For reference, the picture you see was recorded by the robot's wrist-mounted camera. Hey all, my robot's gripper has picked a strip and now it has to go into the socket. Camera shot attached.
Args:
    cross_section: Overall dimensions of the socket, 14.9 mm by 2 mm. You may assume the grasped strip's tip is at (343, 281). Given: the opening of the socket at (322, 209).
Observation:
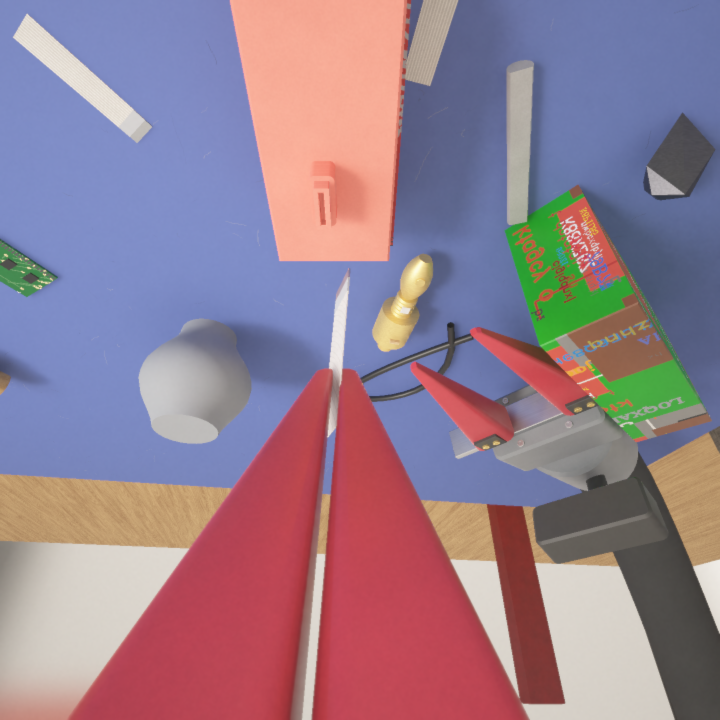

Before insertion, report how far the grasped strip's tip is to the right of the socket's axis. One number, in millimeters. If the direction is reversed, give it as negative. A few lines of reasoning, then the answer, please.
Tip at (343, 281), socket at (322, 209)
Gap along the axis ≈ 40.1 mm
Pushed straight in, it lands at (345, 210)
Its miss has a component of 23.1 px right
Scale that way ≈ 2.52 px/mm
Offset = 23.1 / 2.52 = 9.2 mm
=> 9.2
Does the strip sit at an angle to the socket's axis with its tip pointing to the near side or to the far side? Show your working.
If it were straight, the strip would be seen about 44° from end-on
It's seen about 47° from end-on
Its rear end leans 47 - 44 = 3° to the far side, so its tip points to the near side
=> Near side
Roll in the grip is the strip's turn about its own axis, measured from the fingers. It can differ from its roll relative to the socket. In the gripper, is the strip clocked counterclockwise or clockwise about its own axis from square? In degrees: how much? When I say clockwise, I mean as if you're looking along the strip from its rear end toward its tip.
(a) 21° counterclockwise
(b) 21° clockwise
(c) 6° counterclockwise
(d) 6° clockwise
b
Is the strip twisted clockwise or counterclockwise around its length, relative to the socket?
Clockwise
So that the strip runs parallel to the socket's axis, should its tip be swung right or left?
Left
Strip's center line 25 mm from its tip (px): (337, 340)
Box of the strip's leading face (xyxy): [336, 267, 350, 293]
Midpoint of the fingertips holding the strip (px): (336, 374)
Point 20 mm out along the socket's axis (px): (319, 242)
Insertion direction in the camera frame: [0.00, -0.81, 0.59]
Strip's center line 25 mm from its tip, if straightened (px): (341, 337)
